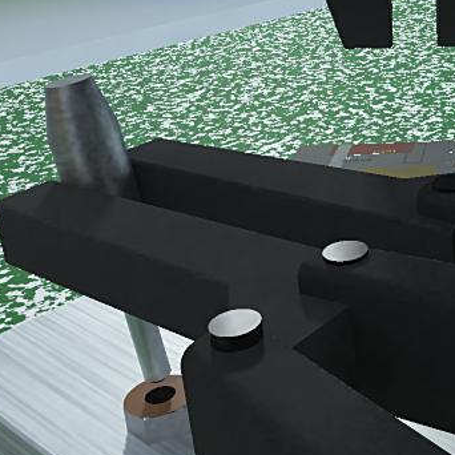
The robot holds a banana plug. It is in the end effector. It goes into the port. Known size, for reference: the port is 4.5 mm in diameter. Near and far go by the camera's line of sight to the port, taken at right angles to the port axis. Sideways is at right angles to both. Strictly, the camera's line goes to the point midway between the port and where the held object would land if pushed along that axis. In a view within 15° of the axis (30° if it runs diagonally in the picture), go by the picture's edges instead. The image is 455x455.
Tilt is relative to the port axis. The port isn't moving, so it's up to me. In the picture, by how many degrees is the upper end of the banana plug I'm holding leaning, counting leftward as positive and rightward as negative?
5.8°
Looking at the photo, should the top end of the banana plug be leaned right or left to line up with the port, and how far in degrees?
Right, 5.8°
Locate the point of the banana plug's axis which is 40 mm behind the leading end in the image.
(82,127)
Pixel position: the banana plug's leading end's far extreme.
(158,373)
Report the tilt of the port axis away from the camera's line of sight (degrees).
58.0°
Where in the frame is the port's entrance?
(160,395)
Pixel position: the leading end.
(158,377)
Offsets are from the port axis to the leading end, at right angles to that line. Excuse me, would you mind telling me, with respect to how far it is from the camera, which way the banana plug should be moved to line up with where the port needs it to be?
Nearer the camera
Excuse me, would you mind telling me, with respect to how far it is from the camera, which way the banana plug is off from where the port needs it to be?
Too far from the camera
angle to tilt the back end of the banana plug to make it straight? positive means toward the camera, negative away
+3.4°
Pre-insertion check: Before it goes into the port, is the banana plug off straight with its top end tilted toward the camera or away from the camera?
Its top end is tilted 3.4° away from the camera.
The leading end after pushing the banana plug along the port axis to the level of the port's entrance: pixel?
(160,387)
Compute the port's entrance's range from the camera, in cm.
14.8 cm
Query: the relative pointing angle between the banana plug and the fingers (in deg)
96.1°
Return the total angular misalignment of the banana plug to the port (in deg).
6.7°
